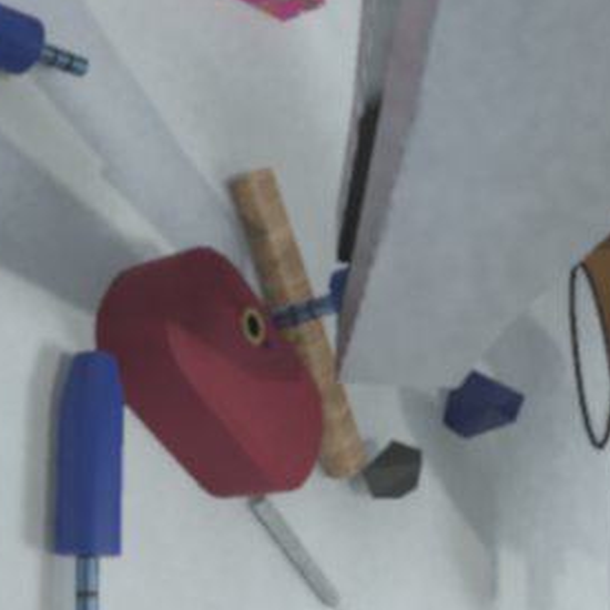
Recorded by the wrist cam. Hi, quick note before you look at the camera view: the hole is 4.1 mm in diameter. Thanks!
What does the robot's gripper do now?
Swing the gripped item's back end 4° down in the image, pivoting on its tip. Then guide it straight in.
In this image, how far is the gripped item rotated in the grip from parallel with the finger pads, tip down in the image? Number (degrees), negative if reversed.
3
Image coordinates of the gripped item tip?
(274, 321)
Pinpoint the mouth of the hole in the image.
(253, 326)
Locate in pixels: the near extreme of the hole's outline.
(247, 327)
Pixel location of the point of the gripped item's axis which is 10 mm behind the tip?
(324, 305)
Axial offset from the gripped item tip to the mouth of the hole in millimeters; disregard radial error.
4.3 mm
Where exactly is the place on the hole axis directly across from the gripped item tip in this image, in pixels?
(274, 321)
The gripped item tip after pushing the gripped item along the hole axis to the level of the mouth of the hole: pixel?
(253, 326)
